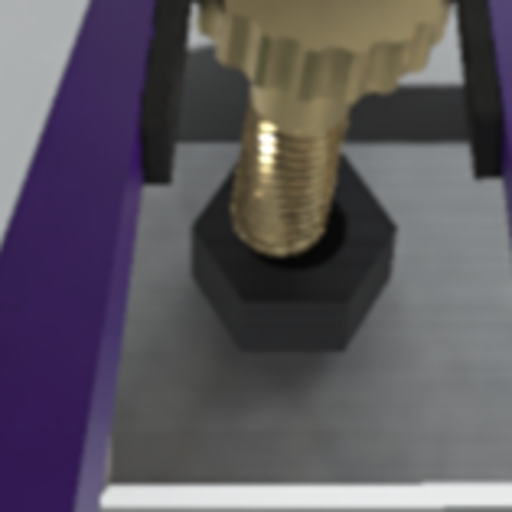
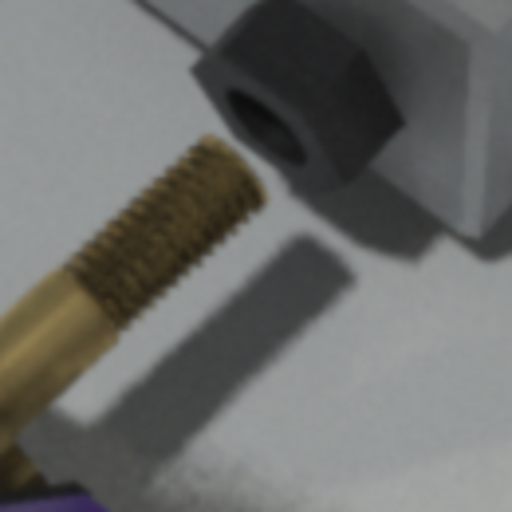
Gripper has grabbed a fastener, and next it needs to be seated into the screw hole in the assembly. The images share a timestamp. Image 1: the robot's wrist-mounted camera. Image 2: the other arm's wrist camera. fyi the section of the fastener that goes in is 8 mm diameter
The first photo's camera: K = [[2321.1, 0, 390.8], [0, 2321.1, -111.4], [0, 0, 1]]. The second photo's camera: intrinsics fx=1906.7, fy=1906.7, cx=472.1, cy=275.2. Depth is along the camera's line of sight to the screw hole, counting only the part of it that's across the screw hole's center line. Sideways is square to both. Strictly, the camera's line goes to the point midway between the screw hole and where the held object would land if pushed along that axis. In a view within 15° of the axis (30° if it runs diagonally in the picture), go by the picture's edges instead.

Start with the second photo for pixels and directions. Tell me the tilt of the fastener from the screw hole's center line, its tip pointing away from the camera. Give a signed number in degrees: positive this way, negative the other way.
-2
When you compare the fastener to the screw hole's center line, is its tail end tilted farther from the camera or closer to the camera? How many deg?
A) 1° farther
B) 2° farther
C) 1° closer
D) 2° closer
B
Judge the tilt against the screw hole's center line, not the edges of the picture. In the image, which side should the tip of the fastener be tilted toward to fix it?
Left
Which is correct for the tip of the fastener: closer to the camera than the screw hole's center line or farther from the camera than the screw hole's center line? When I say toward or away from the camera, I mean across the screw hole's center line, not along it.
Closer
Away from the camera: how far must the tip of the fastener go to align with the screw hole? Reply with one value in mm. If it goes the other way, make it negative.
2.8
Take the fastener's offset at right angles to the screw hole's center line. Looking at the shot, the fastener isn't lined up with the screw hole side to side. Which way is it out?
Right
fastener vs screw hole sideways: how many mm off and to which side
0.6 mm, right
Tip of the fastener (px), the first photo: (277, 215)
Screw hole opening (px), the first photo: (294, 226)
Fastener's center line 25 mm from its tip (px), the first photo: (314, 26)
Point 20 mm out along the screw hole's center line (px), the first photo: (303, 83)
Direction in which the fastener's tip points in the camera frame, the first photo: [-0.14, 0.67, 0.73]
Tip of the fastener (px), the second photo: (237, 168)
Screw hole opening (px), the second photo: (266, 127)
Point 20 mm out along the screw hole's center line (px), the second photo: (101, 299)
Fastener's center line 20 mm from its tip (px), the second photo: (53, 335)
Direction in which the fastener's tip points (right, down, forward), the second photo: [0.68, -0.67, 0.29]
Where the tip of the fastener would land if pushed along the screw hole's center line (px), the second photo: (278, 125)
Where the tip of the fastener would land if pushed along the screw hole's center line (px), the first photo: (276, 249)
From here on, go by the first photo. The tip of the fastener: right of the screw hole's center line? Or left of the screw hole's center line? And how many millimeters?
Left, 1.5 mm
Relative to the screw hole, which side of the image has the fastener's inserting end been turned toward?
Left
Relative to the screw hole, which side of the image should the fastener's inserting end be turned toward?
Right
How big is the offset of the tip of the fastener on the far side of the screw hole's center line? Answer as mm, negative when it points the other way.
-2.5
